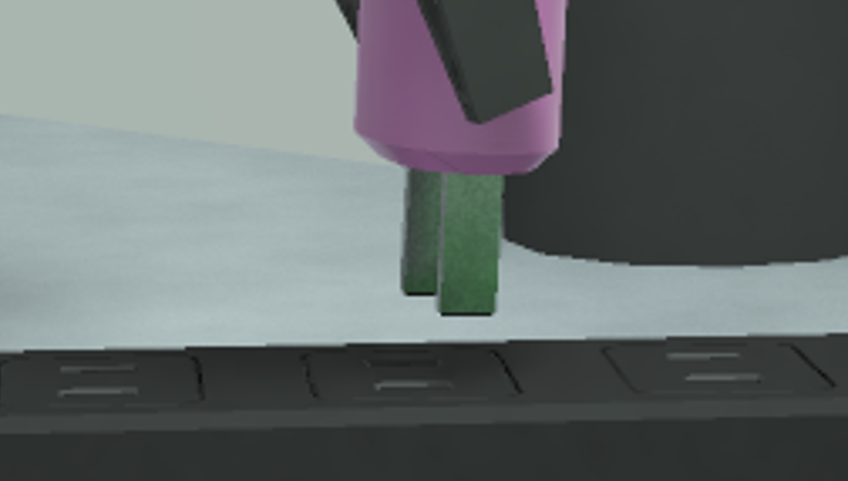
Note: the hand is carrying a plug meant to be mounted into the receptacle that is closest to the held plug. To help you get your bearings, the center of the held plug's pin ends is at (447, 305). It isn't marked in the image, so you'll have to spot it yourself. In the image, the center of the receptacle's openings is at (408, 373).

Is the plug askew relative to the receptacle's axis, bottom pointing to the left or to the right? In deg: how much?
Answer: 3.1 deg left
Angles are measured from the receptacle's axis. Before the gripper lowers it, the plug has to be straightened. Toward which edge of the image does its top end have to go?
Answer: Left
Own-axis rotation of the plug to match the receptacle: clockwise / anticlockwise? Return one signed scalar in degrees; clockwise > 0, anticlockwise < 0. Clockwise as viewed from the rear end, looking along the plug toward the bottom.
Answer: 12.7
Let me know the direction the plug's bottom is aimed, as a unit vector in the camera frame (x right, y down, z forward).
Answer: [-0.05, 1.00, 0.09]
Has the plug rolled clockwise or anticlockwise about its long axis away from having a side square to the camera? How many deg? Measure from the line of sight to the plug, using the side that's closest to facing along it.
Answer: 18.9 deg anticlockwise
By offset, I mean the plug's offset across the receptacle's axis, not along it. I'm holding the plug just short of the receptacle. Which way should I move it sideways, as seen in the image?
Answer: Left.
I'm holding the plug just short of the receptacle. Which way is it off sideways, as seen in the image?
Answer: Right.
